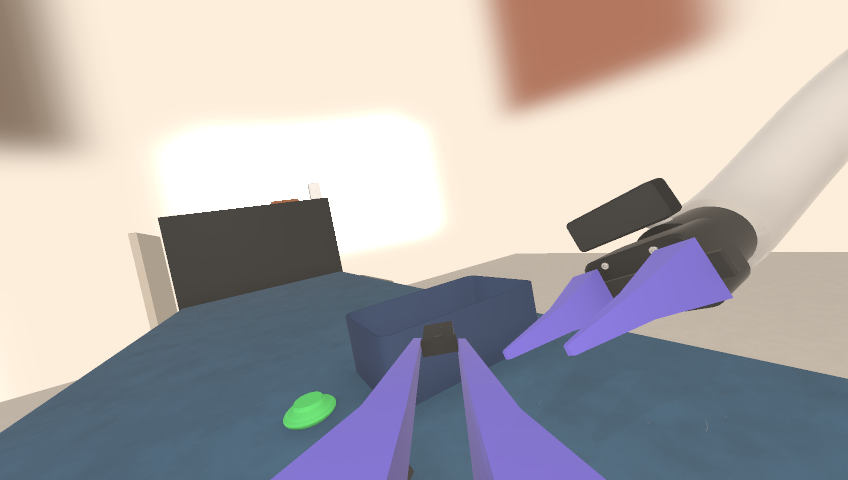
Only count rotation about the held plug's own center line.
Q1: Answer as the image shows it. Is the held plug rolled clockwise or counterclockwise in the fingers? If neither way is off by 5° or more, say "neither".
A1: Counterclockwise
